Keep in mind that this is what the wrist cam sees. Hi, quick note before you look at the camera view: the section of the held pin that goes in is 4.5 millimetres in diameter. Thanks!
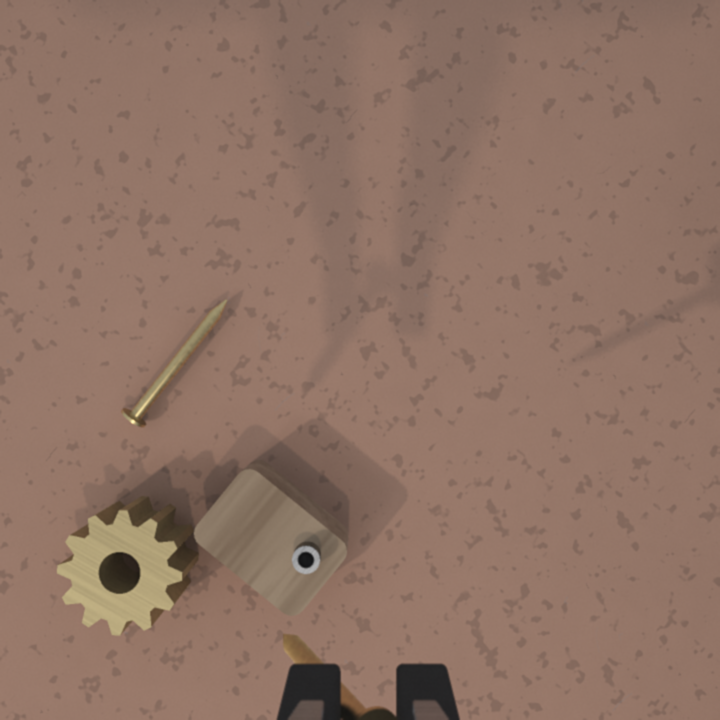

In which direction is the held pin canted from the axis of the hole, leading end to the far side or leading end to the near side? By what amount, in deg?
8° to the far side

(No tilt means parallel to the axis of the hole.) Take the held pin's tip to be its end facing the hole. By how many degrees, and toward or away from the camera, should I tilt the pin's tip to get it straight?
8 degrees, toward the camera.

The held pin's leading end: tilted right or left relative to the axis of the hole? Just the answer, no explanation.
Left

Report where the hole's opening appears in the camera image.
(305, 560)

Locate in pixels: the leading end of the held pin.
(284, 634)

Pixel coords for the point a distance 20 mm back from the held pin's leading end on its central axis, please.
(311, 665)

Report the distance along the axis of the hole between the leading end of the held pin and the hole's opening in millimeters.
62.1 mm

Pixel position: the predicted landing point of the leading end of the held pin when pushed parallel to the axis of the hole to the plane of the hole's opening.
(305, 561)

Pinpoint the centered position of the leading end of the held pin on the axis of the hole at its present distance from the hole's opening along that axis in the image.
(284, 633)
